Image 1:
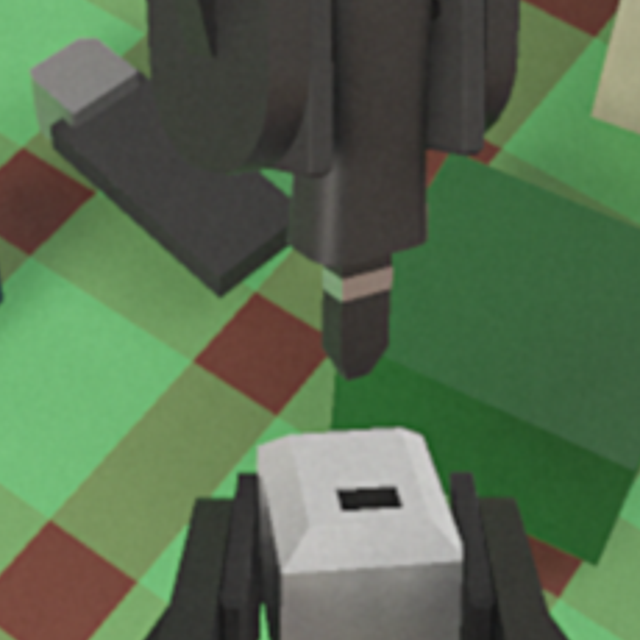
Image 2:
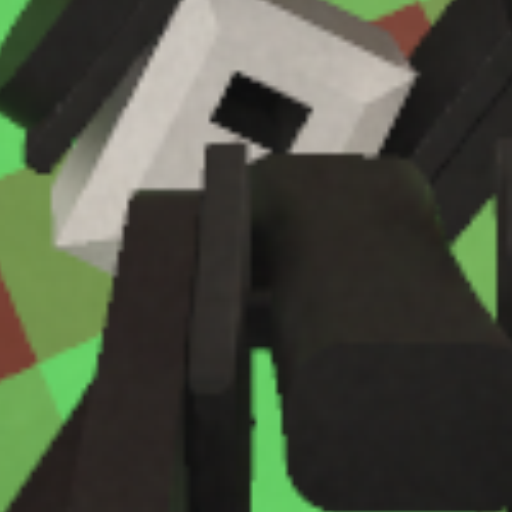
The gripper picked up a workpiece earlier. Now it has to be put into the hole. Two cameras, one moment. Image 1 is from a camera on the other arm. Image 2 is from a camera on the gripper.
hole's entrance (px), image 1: [369, 498]
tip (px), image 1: [354, 374]
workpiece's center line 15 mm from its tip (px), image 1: [359, 196]
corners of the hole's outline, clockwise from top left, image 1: [334, 489], [396, 485], [404, 508], [340, 512]
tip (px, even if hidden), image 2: [308, 167]
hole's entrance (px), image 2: [260, 114]
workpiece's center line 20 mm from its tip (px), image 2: [349, 268]
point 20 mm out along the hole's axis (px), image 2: [292, 201]
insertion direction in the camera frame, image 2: [-0.12, -0.04, 0.99]
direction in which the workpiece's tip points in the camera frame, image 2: [-0.12, -0.04, 0.99]
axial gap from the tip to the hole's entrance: 11.6 mm
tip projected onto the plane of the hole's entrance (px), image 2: [288, 119]
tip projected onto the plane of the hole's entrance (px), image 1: [350, 503]
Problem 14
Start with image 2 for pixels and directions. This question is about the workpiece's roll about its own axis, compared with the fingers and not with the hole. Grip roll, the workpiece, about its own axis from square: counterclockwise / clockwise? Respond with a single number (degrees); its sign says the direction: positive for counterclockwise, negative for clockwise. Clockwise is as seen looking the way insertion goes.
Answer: -4
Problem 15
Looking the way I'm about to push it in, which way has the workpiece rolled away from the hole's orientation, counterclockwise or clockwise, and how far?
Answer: Counterclockwise, 25°.
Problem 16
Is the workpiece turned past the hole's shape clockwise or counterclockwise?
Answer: counterclockwise
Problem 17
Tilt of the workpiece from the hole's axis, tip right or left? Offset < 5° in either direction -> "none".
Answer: none
